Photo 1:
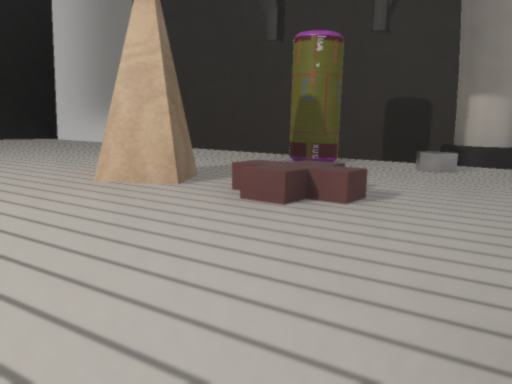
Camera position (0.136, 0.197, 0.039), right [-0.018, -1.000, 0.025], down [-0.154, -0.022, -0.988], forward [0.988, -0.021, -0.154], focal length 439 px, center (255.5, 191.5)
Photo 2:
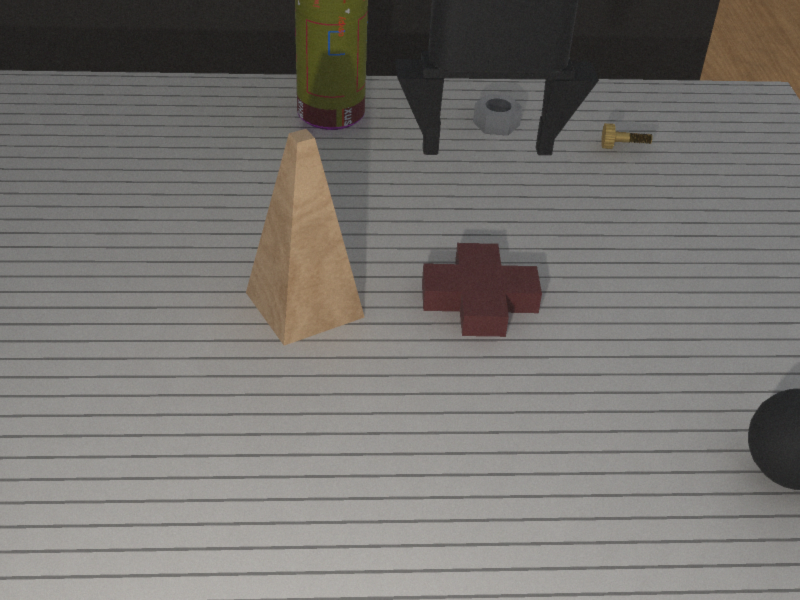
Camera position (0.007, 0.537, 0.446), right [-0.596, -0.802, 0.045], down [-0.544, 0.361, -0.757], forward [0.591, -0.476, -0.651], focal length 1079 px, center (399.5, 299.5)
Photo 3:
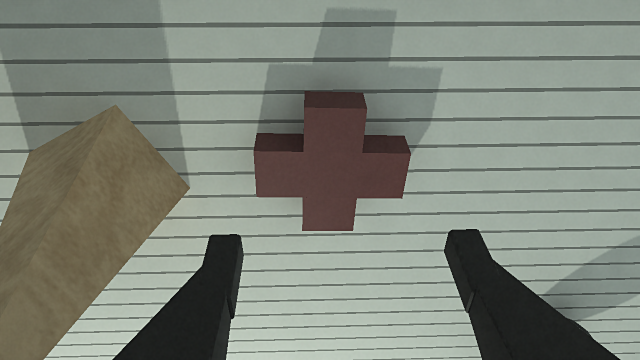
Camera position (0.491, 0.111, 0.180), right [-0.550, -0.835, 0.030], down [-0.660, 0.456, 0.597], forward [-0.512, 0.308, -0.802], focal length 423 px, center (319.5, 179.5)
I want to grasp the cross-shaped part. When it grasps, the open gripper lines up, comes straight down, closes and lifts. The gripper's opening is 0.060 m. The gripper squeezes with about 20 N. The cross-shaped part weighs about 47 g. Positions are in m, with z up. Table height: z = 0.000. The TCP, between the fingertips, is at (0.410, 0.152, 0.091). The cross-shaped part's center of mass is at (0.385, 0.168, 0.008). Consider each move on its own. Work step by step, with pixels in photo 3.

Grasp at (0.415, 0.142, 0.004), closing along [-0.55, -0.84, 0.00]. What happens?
Open fingertips: (275, 89) and (409, 87)
Their height above the table: 0.004 m
Way in: clear.
The fingers overlap it by 0.012 m from their tips.
They only catch its edge, so the first finger pushes it aside.
Answer: A finger catches its edge, and pushes it aside.

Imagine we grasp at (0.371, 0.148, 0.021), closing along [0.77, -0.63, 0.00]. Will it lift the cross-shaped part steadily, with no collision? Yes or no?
Open fingertips: (372, 228) and (397, 126)
Their height above the table: 0.021 m
Way in: clear.
Between the pads: nothing. They close 0.005 m short of it.
Answer: No

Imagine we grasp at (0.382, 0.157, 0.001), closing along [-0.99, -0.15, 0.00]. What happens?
Open fingertips: (311, 111) and (387, 185)
Their height above the table: 0.001 m
Way in: a finger hits the cross-shaped part at (305, 131).
Answer: A finger hits the cross-shaped part on the way in.

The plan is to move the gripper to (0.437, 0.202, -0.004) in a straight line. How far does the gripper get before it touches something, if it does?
Path of the gripper's tip: (344, 243) to (212, 110)
Height above the table: 0.091 m to -0.004 m
After 0.088 m, a finger hits the cross-shaped part at (316, 136).
Answer: About 0.088 m

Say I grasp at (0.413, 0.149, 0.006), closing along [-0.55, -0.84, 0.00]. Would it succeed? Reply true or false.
Open fingertips: (266, 103) and (399, 101)
Their height above the table: 0.006 m
Way in: clear.
The fingers overlap it by 0.010 m from their tips.
Width at the pads: 0.026 m
Once gripped, the pads press on it head-on.
Weight: about 47 g
Center of mass: (330, 166), 0.035 m horizontally from the middle of where it's gripped
The pads can hold that.
Answer: true

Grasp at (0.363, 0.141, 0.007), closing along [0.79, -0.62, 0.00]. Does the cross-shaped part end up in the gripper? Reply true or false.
Open fingertips: (388, 214) and (411, 117)
Their height above the table: 0.007 m
Way in: clear.
The fingers overlap it by 0.009 m from their tips.
Width at the pads: 0.026 m
Once gripped, the pads press on it head-on.
Weight: about 47 g
Center of mass: (330, 166), 0.035 m horizontally from the middle of where it's gripped
The pads can hold that.
Answer: true

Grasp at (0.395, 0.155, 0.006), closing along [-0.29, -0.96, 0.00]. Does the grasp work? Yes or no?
Open fingertips: (283, 153) and (405, 120)
Their height above the table: 0.006 m
Way in: a finger hits the cross-shaped part at (279, 158).
Answer: No
